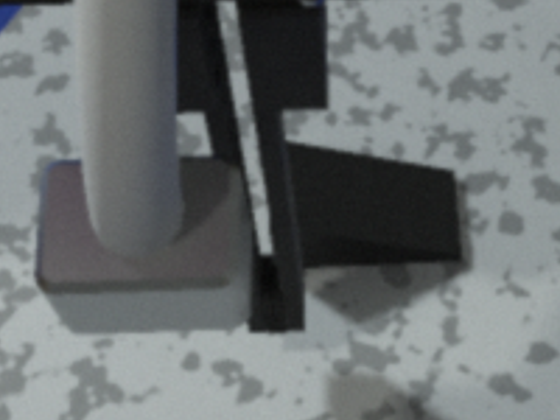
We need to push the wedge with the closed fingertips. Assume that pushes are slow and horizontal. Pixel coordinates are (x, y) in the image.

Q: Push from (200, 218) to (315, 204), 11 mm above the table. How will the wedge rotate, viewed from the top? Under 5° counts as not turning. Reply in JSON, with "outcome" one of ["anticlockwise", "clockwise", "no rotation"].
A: {"outcome": "no rotation"}
